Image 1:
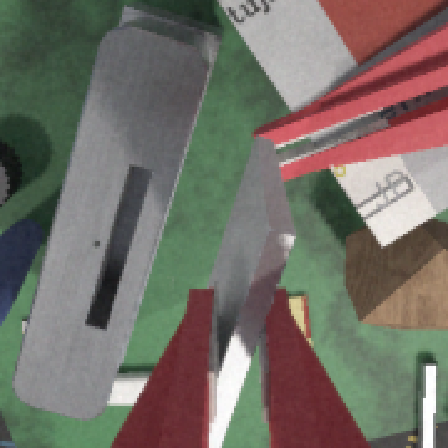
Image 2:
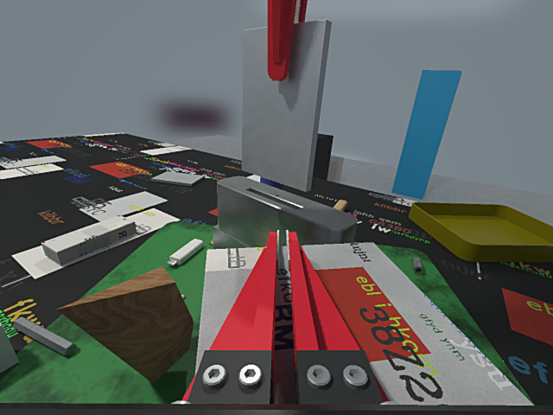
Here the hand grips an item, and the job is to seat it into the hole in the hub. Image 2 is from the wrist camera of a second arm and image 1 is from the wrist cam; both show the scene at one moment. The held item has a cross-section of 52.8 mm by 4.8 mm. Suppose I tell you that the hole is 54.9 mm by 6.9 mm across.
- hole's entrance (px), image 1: (117, 250)
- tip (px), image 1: (234, 229)
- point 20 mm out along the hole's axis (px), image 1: (107, 273)
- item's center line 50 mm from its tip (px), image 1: (234, 302)
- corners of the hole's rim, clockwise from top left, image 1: (130, 164), (152, 171), (105, 330), (84, 324)
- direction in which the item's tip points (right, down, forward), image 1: [0.02, -0.29, 0.96]
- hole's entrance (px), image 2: (271, 197)
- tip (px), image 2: (273, 179)
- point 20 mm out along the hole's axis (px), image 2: (273, 173)
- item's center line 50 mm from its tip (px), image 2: (278, 91)
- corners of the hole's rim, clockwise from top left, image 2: (245, 189), (251, 187), (302, 207), (296, 209)
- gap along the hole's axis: 0.028 m
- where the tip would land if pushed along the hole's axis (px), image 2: (270, 219)
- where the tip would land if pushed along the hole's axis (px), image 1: (234, 201)
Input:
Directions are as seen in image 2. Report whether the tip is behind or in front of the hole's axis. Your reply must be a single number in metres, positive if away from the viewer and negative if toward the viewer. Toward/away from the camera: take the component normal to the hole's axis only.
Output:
-0.040
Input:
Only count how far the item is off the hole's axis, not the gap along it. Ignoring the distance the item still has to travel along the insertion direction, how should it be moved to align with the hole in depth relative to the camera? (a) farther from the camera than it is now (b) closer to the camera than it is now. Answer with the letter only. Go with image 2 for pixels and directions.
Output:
a
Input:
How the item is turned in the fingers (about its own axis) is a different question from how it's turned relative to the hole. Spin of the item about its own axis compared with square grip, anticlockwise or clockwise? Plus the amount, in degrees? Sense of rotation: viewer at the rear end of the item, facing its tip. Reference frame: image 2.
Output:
clockwise, 18°
